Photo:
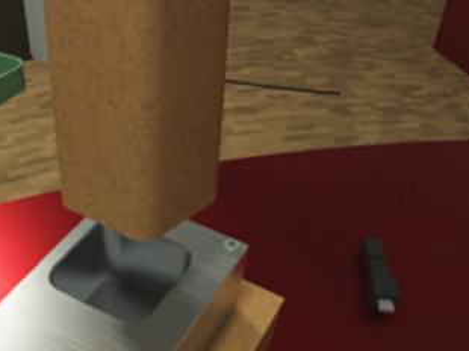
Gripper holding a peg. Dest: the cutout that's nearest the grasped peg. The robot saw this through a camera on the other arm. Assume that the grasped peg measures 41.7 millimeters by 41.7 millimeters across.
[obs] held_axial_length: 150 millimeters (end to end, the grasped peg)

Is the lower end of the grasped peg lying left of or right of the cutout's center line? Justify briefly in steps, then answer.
Leading end at (139, 197), cutout at (120, 265)
Gap along the axis ≈ 32.1 mm
Pushed straight in, it lands at (140, 261)
Its miss has a component of 19.6 px right
Scale that way ≈ 2.59 px/mm
Offset = 19.6 / 2.59 = 7.6 mm
Answer: right
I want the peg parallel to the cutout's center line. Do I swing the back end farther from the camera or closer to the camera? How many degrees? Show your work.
If it were straight, the peg would be seen about 51° from end-on
It's seen about 60° from end-on
Its back end leans 60 - 51 = 9° farther from the camera, so its leading end points closer to the camera
Answer: 9° closer
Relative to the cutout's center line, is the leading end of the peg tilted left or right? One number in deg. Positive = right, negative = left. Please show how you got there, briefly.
Leading end at (139, 197)
50 mm back along its center line: (138, 57)
If it were straight, that would be at (138, 66)
The difference has a component of 0.4 px right
At about 3.45 px/mm, that's 0.4 / 3.45 = 0.1 mm
Its back end leans asin(0.1 / 50) = 0° that way
Answer: 0
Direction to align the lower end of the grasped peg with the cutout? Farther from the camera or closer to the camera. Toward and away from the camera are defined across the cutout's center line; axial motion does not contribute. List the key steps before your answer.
Leading end at (139, 197), cutout at (120, 265)
Gap along the axis ≈ 32.1 mm
Pushed straight in, it lands at (140, 261)
Its miss has a component of 3.6 px farther from the camera
Scale that way ≈ 1.86 px/mm
Offset = 3.6 / 1.86 = 1.9 mm
Answer: closer
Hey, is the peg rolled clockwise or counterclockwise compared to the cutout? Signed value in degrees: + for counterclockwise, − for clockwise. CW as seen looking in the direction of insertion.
-9
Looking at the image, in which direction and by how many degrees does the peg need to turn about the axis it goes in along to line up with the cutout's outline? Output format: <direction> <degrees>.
counterclockwise 9
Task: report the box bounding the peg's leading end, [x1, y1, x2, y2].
[54, 160, 224, 246]
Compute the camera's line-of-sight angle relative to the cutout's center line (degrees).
44
